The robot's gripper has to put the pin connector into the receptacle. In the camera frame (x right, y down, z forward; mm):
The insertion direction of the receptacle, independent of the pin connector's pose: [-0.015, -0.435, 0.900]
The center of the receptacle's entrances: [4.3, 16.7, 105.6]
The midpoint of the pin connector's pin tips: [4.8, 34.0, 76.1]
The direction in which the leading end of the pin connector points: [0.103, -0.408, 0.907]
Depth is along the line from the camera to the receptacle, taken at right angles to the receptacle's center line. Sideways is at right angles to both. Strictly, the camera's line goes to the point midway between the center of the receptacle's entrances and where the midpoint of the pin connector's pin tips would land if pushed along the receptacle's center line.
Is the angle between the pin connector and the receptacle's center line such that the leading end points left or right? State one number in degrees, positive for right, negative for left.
7

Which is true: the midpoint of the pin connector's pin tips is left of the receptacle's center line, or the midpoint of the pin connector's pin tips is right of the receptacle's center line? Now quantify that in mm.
left, 0.3 mm

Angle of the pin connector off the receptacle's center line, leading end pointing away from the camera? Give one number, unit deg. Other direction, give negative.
2

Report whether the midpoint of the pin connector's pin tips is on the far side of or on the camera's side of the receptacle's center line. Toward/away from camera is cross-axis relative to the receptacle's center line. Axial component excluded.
far side
